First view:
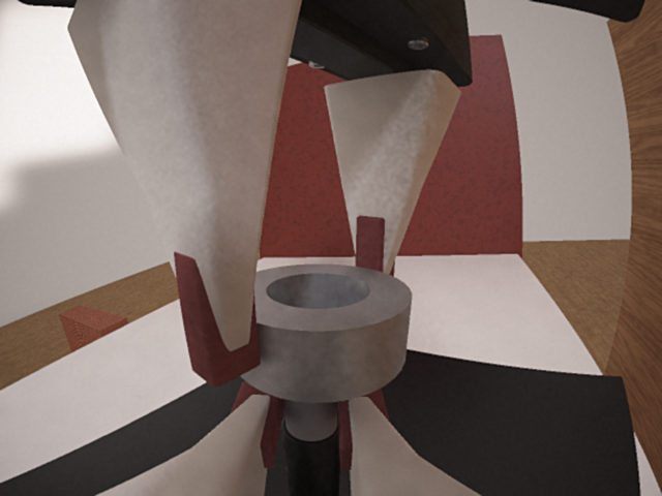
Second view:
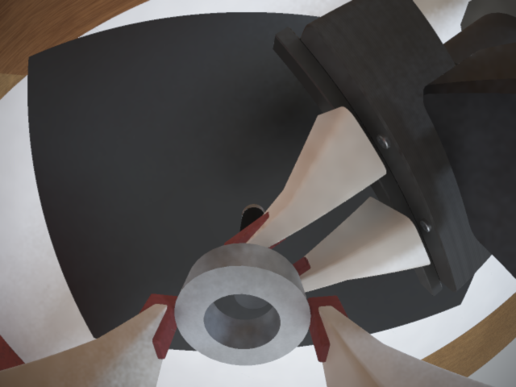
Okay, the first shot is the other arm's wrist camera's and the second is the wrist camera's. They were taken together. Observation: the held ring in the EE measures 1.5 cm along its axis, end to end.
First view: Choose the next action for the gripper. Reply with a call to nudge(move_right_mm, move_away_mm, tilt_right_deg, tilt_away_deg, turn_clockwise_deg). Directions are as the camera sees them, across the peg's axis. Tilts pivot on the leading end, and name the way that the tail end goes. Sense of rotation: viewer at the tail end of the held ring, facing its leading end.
nudge(-2.0, -2.4, 0, 0, 0)
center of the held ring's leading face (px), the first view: (318, 348)
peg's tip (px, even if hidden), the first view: (309, 357)
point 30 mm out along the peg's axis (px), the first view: (307, 221)
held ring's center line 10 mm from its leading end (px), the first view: (318, 308)
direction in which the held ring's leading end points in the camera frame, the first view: [-0.01, 0.98, 0.22]
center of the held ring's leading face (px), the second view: (243, 295)
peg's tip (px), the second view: (253, 294)
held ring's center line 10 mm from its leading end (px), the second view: (242, 314)
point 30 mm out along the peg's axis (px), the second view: (253, 362)
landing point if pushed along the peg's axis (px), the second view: (243, 294)
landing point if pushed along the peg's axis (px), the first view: (318, 351)
